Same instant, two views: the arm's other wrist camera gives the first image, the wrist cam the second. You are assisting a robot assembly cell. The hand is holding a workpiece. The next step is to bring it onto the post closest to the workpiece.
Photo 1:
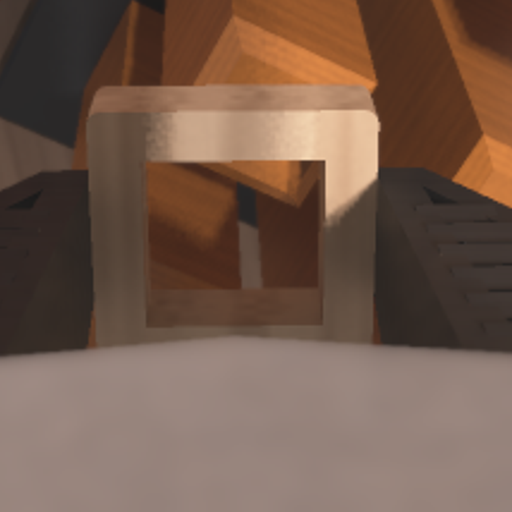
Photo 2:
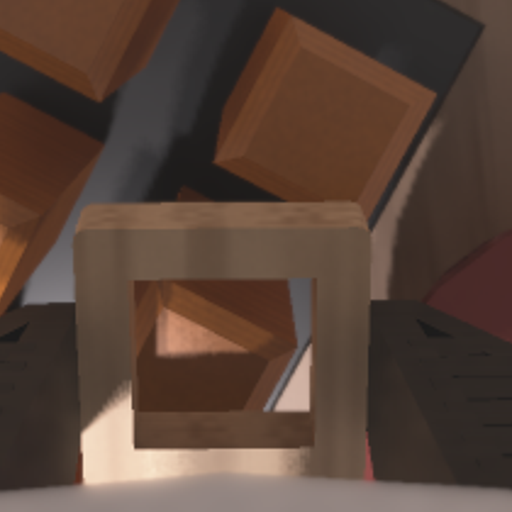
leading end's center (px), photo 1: [233, 211]
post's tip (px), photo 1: [268, 125]
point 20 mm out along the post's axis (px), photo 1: [279, 246]
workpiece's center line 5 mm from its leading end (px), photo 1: [233, 234]
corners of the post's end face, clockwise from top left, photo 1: [243, 51], [349, 102], [291, 194], [187, 148]
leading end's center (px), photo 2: [223, 332]
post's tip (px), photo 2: [189, 385]
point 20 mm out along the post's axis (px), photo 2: [179, 456]
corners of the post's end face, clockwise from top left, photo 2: [163, 307], [269, 361], [214, 461], [109, 409]
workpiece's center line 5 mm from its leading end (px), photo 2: [223, 355]
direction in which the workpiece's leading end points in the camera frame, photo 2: [-0.03, -0.34, 0.94]
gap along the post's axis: 4.8 mm
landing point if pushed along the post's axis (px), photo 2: [224, 319]
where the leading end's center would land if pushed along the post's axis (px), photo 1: [232, 184]
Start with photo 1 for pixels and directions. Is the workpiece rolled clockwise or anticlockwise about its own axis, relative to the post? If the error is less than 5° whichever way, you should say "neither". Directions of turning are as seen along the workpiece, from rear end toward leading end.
anticlockwise
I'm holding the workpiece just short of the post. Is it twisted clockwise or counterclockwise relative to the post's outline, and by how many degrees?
Counterclockwise, 28.1 degrees.
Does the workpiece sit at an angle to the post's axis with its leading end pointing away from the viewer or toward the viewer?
away
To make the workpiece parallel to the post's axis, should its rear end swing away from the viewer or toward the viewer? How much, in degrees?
away, 8.7°
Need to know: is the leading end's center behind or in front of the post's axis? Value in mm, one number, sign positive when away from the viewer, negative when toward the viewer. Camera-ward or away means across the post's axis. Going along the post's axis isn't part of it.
+6.0
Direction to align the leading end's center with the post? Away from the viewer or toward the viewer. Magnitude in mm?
toward, 6.0 mm
